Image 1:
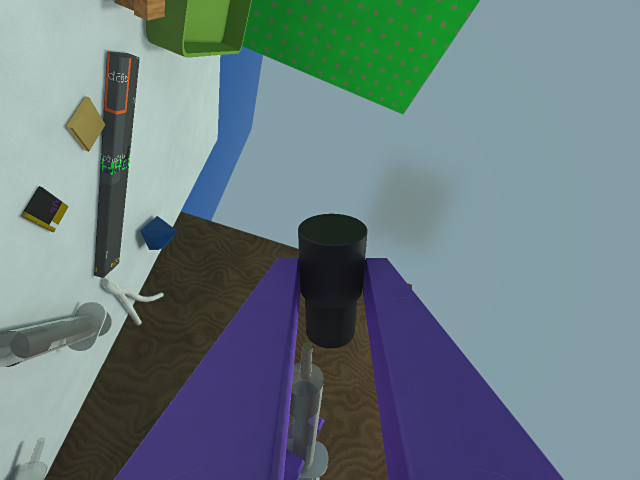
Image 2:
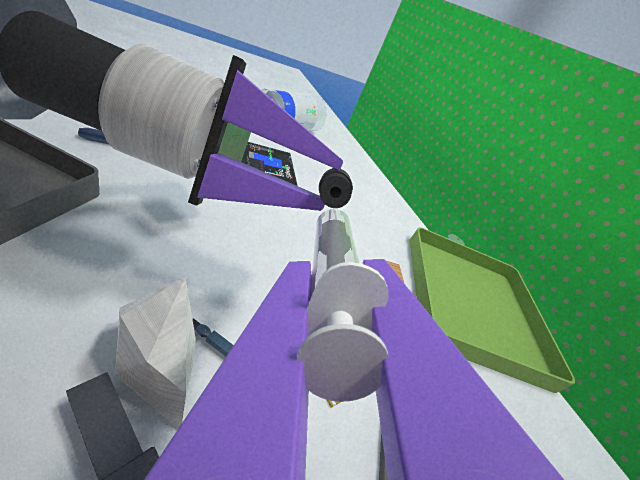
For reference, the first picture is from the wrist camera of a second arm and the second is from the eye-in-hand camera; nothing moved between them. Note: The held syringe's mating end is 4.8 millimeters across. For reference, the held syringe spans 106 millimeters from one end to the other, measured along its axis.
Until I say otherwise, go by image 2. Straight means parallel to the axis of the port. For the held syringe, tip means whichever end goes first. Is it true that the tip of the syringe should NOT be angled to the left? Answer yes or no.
yes

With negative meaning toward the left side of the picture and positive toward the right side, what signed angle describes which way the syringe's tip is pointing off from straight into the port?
-2°

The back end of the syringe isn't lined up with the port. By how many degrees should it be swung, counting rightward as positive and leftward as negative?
-2°

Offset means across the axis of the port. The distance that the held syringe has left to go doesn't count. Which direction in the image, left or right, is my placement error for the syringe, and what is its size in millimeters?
Left, 1 mm

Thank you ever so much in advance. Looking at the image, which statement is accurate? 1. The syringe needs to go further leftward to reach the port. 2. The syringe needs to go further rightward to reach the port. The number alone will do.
2

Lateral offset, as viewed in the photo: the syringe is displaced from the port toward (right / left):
Left

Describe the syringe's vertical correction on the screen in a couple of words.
Move it up

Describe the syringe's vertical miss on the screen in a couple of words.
Too far down

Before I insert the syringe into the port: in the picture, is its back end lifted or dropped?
Dropped
